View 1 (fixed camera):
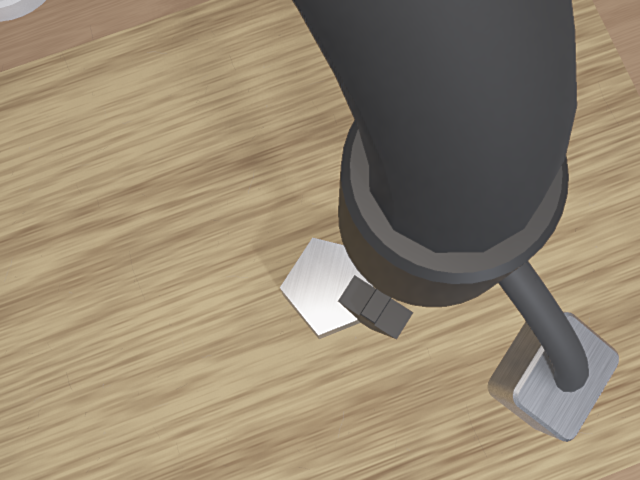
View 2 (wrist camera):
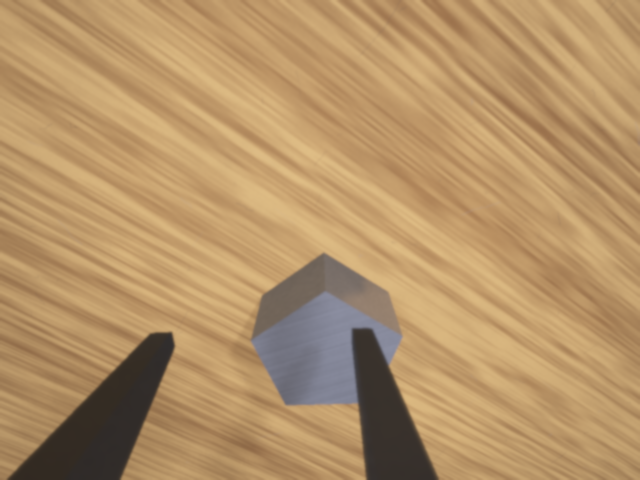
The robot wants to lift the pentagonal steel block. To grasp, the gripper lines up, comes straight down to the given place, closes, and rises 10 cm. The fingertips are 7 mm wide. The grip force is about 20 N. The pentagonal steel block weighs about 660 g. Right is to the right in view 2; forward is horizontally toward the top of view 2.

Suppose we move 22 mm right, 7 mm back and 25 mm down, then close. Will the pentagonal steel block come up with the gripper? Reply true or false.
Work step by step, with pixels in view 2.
Open fingertips: (255, 310) and (402, 307)
Their height above the table: 36 mm
Way in: clear.
Between the pads: nothing. They close 2 mm short of it.
Answer: false
